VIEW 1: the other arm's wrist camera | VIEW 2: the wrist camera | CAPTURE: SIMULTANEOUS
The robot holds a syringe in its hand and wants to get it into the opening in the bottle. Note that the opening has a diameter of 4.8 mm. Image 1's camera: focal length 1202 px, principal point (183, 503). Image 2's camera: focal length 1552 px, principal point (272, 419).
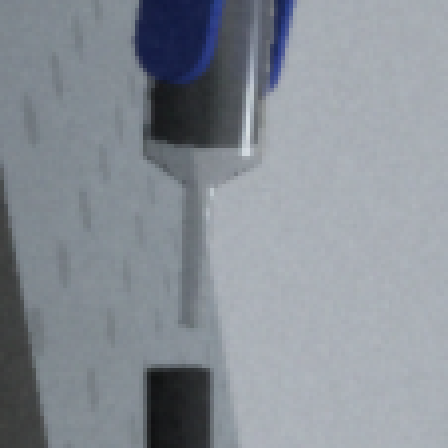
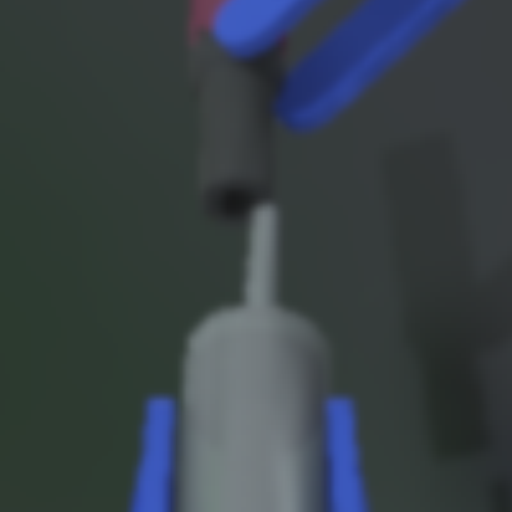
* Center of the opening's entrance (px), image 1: (179, 368)
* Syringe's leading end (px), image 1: (191, 327)
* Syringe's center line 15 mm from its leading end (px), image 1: (199, 195)
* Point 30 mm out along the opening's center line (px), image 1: (182, 109)
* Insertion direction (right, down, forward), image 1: [-0.01, 0.98, 0.18]
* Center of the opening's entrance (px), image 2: (237, 203)
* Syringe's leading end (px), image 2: (267, 215)
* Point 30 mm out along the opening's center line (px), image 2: (235, 426)
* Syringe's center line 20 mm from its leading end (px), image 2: (259, 361)
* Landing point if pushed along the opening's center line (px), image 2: (267, 180)
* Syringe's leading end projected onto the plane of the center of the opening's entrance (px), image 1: (190, 371)

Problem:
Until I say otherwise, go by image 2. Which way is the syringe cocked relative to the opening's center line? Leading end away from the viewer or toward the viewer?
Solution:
Away

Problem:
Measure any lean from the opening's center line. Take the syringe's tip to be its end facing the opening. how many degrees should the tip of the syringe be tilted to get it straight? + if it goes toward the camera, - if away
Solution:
+1.7°

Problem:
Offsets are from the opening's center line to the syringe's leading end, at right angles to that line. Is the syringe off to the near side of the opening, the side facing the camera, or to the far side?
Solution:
near
